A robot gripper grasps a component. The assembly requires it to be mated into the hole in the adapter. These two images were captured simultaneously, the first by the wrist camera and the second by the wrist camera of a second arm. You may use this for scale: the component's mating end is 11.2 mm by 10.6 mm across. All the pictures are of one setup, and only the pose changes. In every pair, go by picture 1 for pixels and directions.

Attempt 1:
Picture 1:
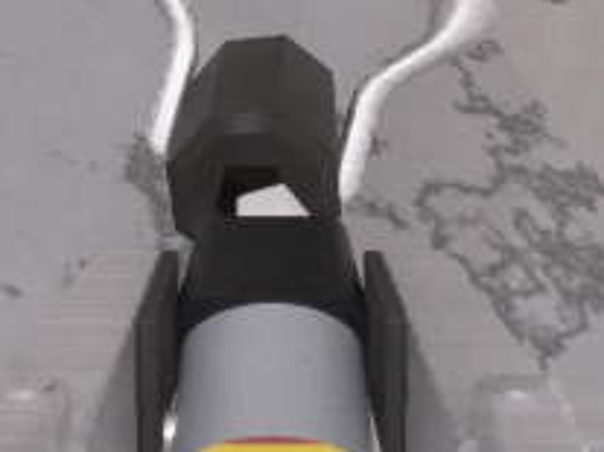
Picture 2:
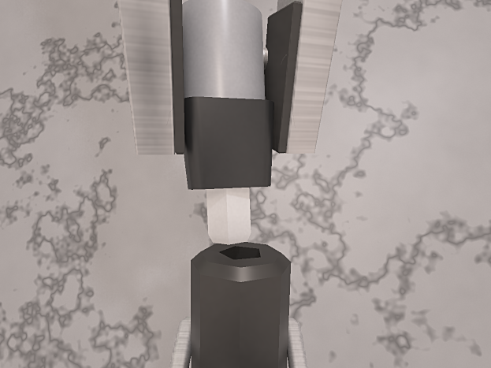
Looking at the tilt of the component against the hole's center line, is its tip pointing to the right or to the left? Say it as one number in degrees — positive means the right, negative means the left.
-2

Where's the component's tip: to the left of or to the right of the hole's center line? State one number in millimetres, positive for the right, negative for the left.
3.0
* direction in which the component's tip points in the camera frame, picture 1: [0.00, -0.46, 0.89]

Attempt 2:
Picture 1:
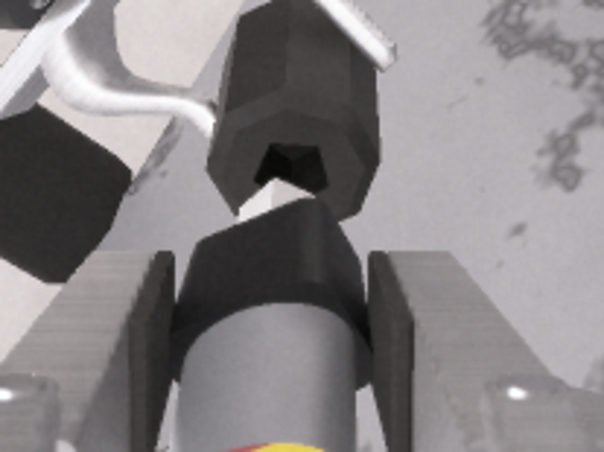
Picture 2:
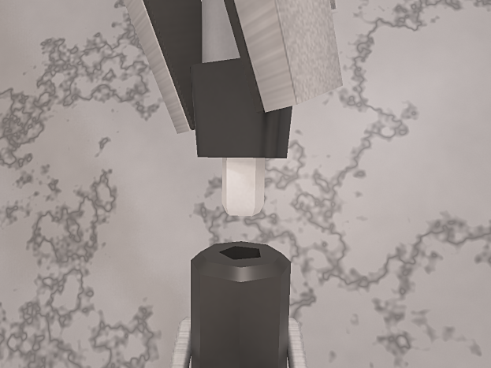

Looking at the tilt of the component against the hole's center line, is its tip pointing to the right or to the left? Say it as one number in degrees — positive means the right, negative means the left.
0

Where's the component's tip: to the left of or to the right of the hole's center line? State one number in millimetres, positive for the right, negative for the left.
-1.3
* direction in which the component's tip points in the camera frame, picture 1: [0.05, -0.49, 0.87]

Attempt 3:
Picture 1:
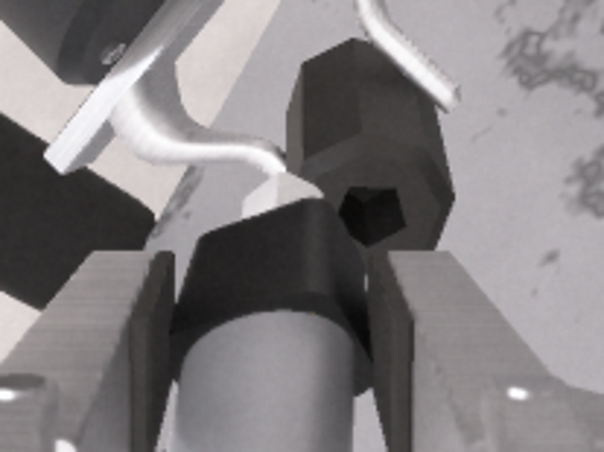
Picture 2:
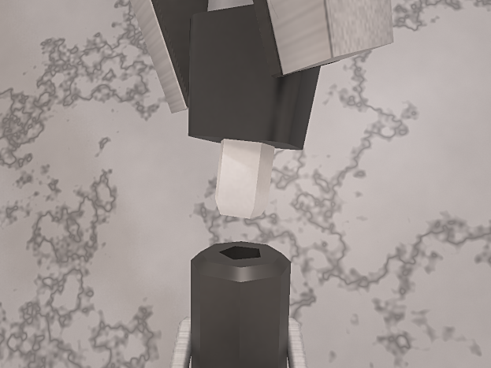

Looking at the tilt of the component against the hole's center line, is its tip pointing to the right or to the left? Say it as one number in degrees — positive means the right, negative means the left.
4

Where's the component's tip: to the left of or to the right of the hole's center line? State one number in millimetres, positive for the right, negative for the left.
-12.5
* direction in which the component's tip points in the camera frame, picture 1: [0.07, -0.54, 0.84]

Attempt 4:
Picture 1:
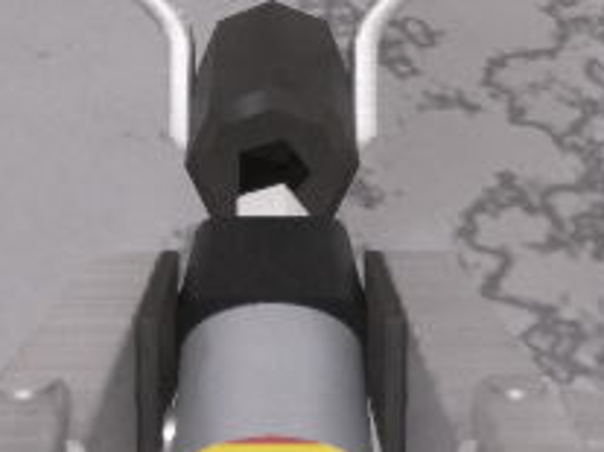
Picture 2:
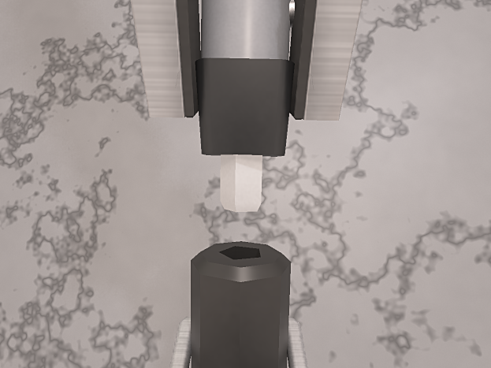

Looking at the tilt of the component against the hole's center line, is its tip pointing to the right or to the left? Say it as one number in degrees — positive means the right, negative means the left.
0

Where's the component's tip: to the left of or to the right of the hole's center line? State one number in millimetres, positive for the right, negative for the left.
0.0
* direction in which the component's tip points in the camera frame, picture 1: [0.00, -0.46, 0.89]

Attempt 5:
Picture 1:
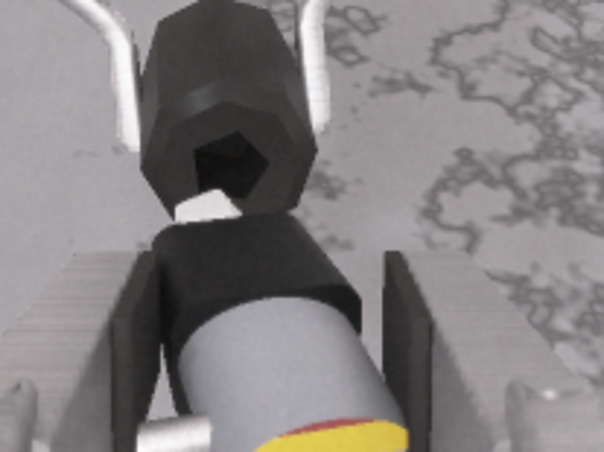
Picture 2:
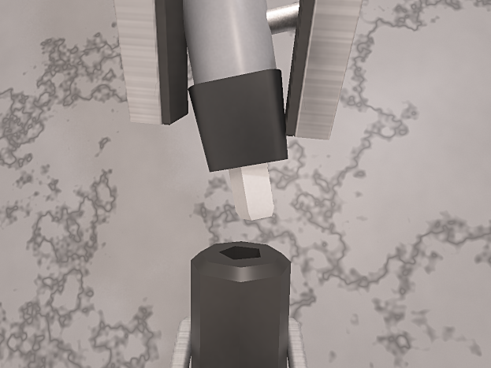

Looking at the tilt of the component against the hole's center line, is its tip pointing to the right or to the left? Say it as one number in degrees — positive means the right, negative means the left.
-11

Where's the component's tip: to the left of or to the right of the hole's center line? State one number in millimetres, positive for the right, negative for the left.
-4.3
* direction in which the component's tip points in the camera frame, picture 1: [-0.26, -0.42, 0.87]

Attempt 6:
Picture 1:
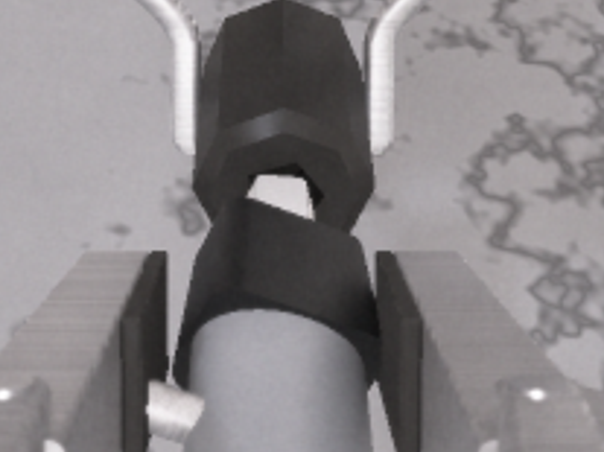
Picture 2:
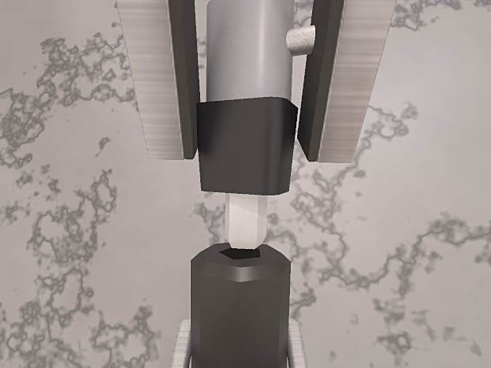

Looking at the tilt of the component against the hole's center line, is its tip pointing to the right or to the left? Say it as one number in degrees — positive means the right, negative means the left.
0

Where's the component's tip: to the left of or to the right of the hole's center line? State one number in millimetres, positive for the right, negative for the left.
-0.8
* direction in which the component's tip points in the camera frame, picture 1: [0.00, -0.53, 0.85]
